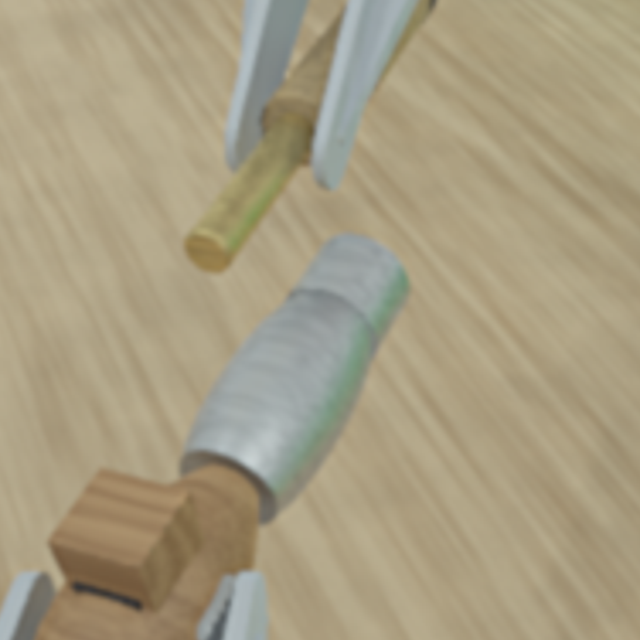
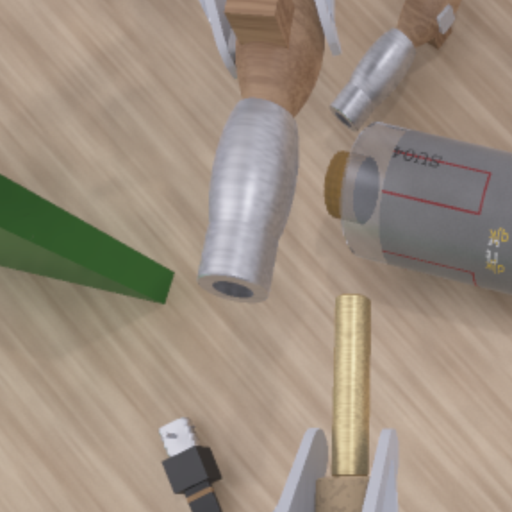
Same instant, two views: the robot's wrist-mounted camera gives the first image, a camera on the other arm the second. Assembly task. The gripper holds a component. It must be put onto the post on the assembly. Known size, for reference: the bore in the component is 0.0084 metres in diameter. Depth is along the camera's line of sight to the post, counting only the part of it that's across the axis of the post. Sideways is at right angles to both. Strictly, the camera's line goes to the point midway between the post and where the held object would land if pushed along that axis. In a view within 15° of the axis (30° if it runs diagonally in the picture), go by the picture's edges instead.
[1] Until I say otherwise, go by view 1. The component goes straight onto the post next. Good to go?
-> No. Tilt the component's rear end 8° closer to the camera, pivoting on its leading end. Shift the component 2.06 cm left and 1.54 cm farther from the camera. Then guide it straight on.
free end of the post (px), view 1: (206, 254)
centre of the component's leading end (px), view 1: (364, 274)
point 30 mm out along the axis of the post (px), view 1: (116, 373)
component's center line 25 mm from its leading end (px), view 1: (291, 389)
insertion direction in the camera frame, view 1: [0.26, -0.69, 0.68]
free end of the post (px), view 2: (353, 298)
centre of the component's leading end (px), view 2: (233, 289)
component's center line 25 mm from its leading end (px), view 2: (253, 188)
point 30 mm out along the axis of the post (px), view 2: (355, 171)
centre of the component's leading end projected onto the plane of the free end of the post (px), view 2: (232, 297)
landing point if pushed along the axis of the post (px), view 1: (367, 268)
